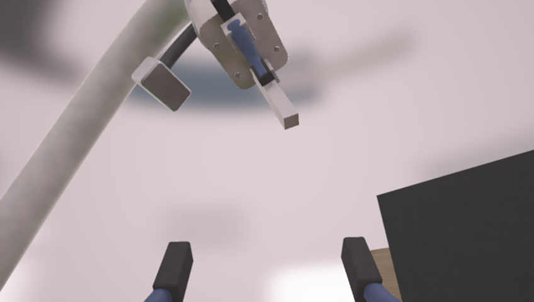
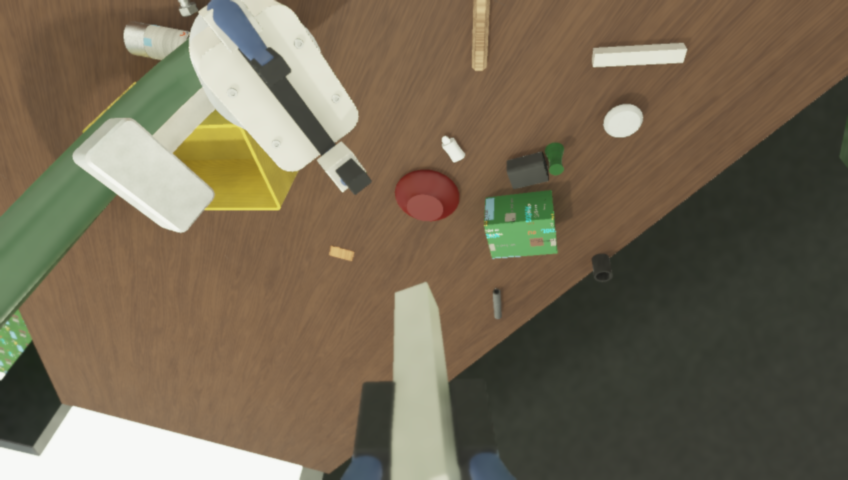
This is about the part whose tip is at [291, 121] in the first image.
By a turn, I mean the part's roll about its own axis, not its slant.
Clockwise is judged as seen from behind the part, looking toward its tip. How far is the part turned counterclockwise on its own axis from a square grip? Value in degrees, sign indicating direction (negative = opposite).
20
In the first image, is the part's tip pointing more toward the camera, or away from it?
toward
